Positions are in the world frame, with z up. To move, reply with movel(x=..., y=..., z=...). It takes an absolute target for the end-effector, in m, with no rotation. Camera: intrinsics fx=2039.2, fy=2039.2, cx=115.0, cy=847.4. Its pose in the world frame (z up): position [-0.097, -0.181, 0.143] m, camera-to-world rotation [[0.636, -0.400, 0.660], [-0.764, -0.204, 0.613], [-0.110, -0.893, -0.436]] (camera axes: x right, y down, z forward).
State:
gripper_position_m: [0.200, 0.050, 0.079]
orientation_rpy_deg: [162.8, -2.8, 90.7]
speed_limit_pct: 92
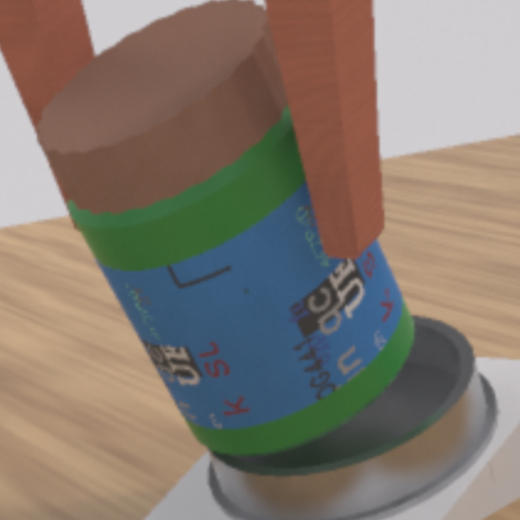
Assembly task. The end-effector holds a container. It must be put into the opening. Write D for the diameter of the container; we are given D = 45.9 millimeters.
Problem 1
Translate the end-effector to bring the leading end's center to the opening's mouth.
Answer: movel(x=0.203, y=0.045, z=0.077)
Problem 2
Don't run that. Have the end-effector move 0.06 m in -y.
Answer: movel(x=0.200, y=-0.010, z=0.079)
